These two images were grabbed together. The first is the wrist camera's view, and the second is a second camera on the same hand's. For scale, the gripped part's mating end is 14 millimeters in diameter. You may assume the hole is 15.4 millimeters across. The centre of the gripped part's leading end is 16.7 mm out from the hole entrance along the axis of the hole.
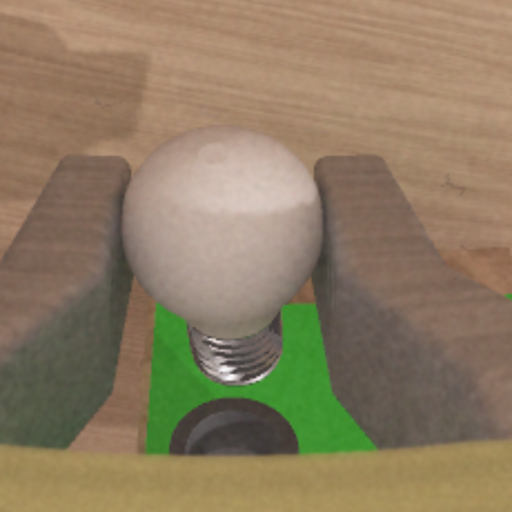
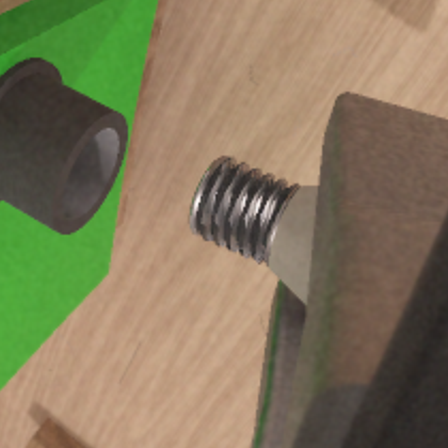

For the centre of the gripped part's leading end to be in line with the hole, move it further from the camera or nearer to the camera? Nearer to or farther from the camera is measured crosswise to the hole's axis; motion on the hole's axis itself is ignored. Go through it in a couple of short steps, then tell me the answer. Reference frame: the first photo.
The first photo: leading end at (237, 350), hole at (234, 449)
The second photo: leading end at (209, 194), hole at (91, 174)
Let g be the gap along the axis, d the offset away from the first photo's camera, and s the offset to the right in the first photo
s ≈ -0.5 mm
In the first photo it looks 15.5 mm out along the axis: 0.46 g + 0.89 d = 15.5
In the second photo it looks 17.9 mm out along the axis: 0.92 g + 0.31 d + 0.24 s = 17.9
Solving: g = 16.6 mm, d = 8.8 mm
Answer: nearer
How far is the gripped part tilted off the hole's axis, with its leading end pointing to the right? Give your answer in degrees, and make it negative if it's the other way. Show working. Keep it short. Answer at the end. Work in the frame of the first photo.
Leading end at (237, 350)
30 mm back along its center line: (222, 224)
If it were straight, that would be at (245, 218)
The difference has a component of 22.5 px to the left
At about 7.94 px/mm, that's 22.5 / 7.94 = 2.8 mm
Its rear end leans asin(2.8 / 30) = 5° that way, so its leading end points to the right
Answer: 5
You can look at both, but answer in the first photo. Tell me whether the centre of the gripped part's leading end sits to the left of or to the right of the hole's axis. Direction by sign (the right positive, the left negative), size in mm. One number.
-0.5
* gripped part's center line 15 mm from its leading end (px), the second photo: (294, 230)
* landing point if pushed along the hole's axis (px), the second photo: (121, 149)
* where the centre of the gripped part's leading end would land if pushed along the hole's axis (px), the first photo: (234, 404)
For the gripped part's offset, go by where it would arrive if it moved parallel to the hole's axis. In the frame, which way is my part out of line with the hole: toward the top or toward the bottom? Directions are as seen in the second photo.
top
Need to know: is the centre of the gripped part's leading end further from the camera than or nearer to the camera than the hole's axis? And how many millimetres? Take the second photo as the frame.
further, 6.7 mm
